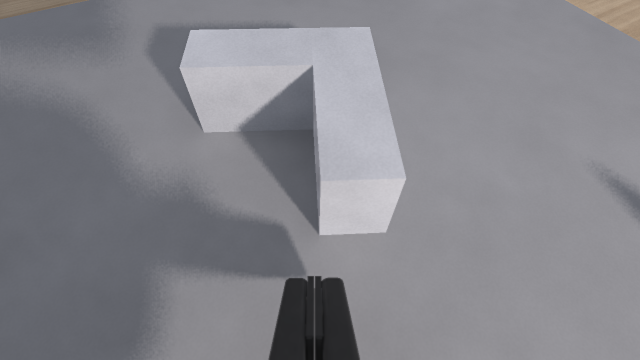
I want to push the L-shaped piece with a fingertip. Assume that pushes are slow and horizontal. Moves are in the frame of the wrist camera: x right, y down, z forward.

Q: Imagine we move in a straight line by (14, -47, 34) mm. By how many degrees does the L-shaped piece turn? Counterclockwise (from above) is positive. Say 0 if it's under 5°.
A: 16

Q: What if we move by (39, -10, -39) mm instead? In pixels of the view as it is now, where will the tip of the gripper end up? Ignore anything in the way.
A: (532, 308)

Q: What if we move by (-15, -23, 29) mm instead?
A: (274, 207)

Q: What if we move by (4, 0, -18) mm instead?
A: (331, 317)

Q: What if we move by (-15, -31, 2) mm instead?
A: (262, 185)
